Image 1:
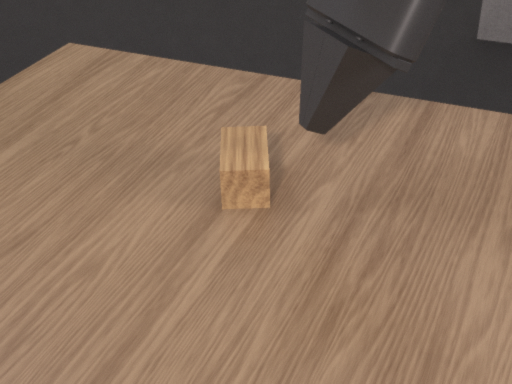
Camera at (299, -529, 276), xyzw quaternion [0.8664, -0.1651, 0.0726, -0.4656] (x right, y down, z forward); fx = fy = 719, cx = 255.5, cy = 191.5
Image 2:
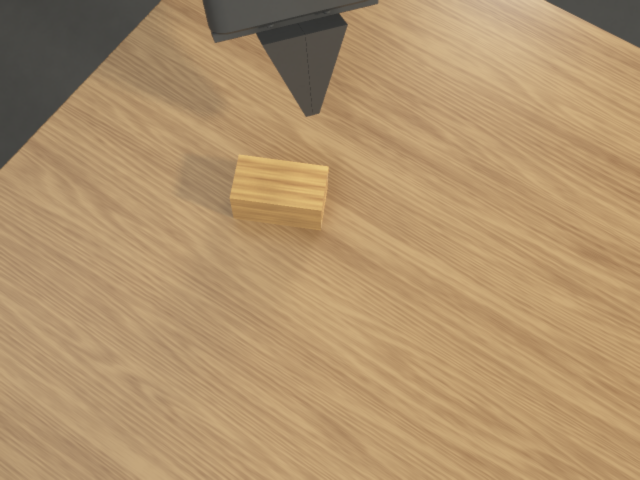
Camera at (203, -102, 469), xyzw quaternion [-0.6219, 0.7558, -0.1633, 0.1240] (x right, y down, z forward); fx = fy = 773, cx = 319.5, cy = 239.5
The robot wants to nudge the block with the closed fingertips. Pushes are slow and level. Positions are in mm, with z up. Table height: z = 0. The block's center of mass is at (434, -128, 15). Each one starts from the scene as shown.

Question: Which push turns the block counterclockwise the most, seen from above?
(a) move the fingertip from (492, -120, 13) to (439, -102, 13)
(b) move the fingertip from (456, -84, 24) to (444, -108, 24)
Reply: (a)

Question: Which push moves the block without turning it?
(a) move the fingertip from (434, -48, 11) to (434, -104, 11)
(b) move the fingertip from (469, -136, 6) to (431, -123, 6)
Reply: (a)
